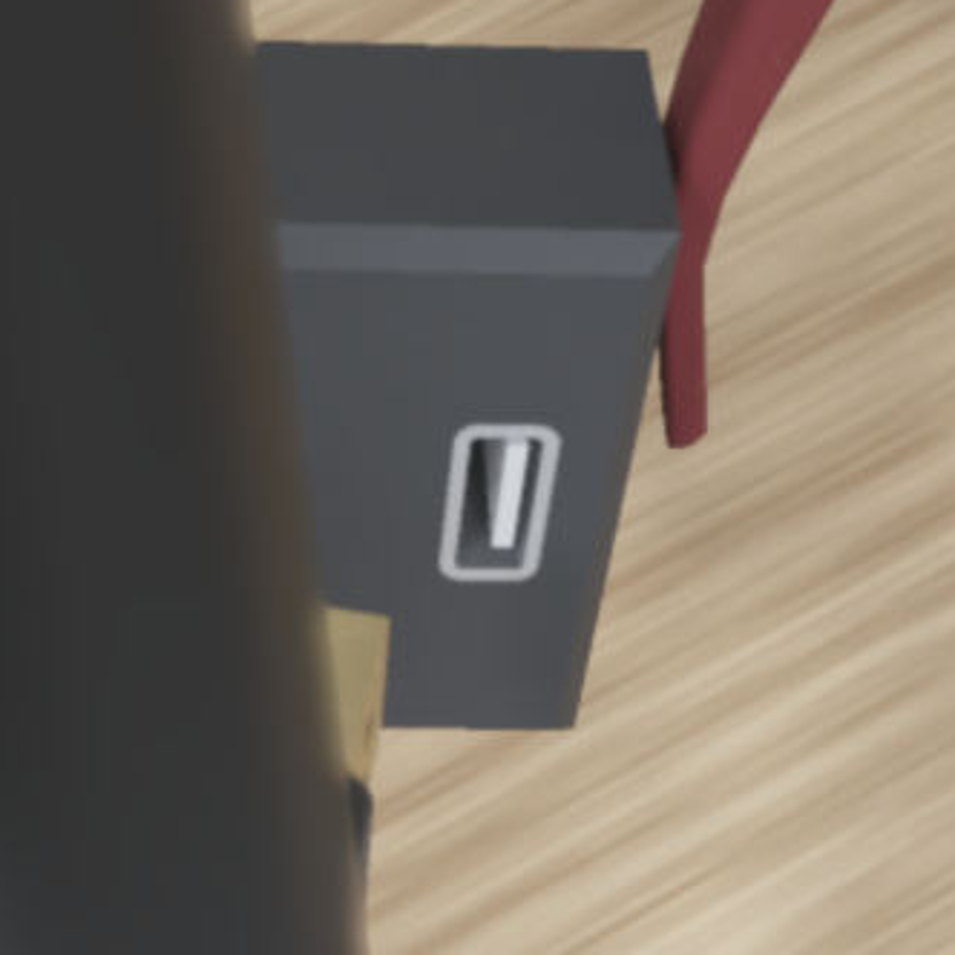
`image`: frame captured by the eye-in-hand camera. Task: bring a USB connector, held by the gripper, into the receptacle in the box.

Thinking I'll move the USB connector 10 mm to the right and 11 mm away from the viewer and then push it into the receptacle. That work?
No. Tilt the USB connector's back end 12° to the right, pivoting on its tip. Then make that move, and push it straight in.

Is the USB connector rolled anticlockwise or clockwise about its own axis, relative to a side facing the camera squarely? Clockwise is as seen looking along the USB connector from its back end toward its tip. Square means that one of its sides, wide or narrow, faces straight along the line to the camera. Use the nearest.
Anticlockwise

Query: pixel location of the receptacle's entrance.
(497,505)

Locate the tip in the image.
(346,679)

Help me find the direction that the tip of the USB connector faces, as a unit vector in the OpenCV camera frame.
[0.20, -0.79, 0.58]

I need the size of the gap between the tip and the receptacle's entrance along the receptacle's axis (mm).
24

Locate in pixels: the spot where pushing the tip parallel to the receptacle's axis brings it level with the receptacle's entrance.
(339,397)

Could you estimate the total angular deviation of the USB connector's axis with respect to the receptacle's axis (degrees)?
12
